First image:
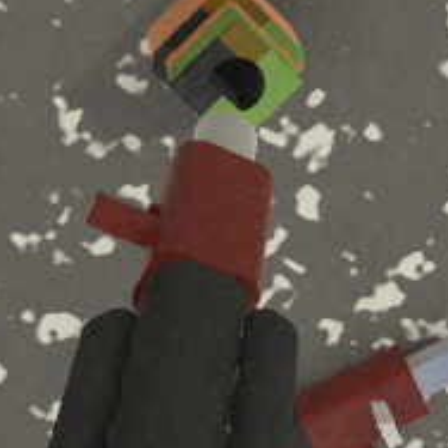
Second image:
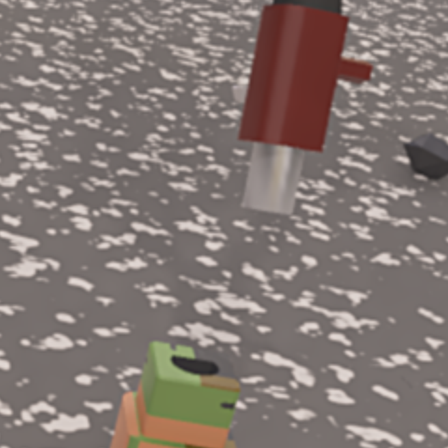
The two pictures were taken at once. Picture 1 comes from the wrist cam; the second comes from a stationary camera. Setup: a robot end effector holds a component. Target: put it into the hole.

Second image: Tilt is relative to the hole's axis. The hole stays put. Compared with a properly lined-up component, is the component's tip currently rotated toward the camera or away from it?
The tip is rotated 16° toward the camera.
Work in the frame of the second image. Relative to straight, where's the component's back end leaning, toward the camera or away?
It's leaning away from the camera.
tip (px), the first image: (225, 136)
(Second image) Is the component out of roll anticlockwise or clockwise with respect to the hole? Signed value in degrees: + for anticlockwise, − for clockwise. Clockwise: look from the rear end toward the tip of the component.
21
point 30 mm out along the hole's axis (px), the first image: (263, 167)
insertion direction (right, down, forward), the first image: [-0.21, -0.32, 0.92]
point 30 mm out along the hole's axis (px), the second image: (244, 183)
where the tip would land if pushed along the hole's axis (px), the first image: (207, 67)
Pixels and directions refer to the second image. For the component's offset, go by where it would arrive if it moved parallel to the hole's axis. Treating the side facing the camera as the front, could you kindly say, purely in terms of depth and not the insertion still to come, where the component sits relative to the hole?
Behind it
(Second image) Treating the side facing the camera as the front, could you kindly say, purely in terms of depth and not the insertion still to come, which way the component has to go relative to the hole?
Toward the front
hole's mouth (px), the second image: (194, 364)
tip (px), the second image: (267, 210)
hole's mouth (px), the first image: (236, 84)
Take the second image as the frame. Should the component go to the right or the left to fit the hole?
It should go to the left.
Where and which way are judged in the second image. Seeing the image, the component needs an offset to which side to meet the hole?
The left
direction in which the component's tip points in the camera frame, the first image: [0.00, -0.52, 0.86]
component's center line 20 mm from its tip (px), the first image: (206, 241)
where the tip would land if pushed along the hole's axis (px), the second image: (222, 366)
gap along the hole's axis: 26.2 mm
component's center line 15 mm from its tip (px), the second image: (286, 109)
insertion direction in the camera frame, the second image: [-0.16, 0.88, 0.44]
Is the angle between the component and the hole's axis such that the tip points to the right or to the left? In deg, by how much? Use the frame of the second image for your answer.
right, 5°
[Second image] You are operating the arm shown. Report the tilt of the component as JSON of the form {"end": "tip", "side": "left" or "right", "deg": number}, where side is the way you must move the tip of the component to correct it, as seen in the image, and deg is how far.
{"end": "tip", "side": "left", "deg": 5}
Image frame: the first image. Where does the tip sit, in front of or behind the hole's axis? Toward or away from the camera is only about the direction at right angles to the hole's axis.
in front
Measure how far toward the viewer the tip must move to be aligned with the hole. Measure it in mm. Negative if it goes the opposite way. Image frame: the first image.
-3.5
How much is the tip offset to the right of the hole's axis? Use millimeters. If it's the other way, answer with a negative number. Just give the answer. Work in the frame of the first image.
-3.1
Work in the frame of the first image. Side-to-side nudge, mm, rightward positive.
3.1 mm
